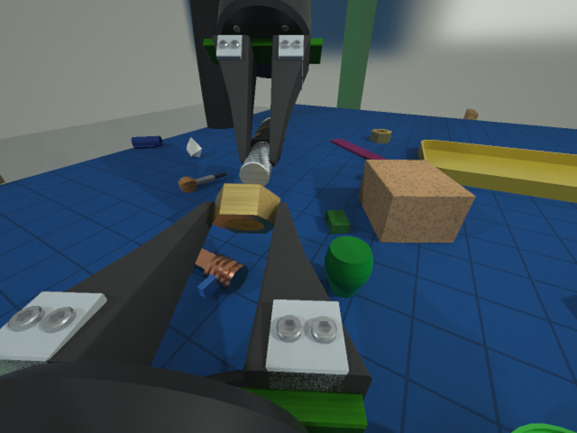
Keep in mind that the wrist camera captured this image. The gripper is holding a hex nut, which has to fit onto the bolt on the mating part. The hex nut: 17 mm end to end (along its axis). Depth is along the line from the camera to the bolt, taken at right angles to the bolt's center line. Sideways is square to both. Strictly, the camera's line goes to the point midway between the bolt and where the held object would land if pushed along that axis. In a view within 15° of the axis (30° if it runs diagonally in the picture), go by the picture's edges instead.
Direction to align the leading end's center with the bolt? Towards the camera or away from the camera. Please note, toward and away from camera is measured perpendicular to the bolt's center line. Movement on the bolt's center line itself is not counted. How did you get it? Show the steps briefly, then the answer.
Leading end at (248,197), bolt at (254,176)
Gap along the axis ≈ 20.8 mm
Pushed straight on, it lands at (254,181)
Its miss has a component of 4.1 px away from the camera
Scale that way ≈ 1.38 px/mm
Offset = 4.1 / 1.38 = 3.0 mm
So: Towards

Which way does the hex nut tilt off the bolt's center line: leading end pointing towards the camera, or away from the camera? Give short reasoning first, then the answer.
If it were straight, the hex nut would be seen about 32° from end-on
It's seen about 65° from end-on
Its rear end leans 65 - 32 = 33° away from the camera, so its leading end points towards the camera
So: Towards

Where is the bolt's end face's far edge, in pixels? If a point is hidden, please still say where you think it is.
(249,187)

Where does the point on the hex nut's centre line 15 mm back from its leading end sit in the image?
(245,221)

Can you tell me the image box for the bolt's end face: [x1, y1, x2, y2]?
[240, 163, 268, 189]

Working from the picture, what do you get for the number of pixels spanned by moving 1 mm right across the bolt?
1.6
